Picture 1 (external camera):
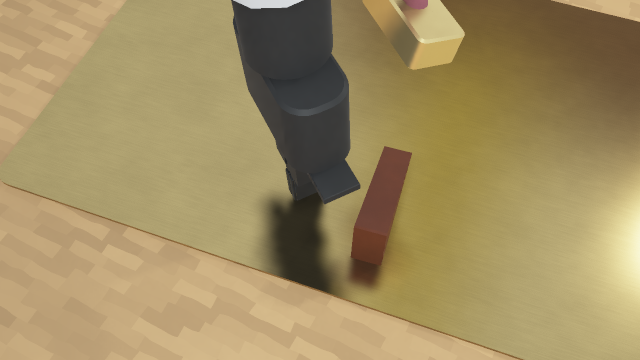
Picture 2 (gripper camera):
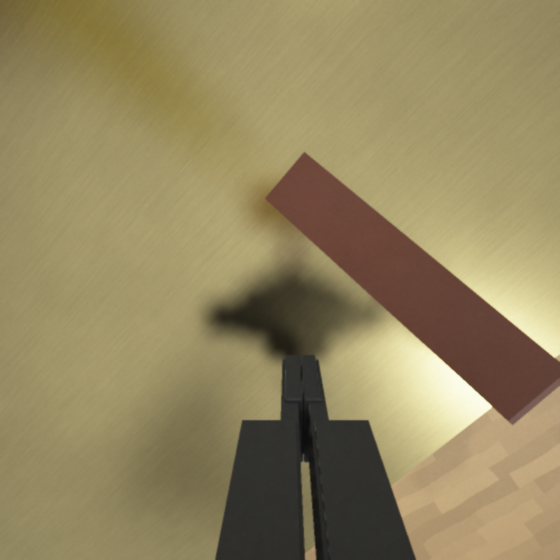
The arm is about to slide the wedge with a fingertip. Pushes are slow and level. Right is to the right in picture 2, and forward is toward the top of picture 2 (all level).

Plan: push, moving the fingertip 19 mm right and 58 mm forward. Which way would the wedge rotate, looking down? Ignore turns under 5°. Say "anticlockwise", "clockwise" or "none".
clockwise
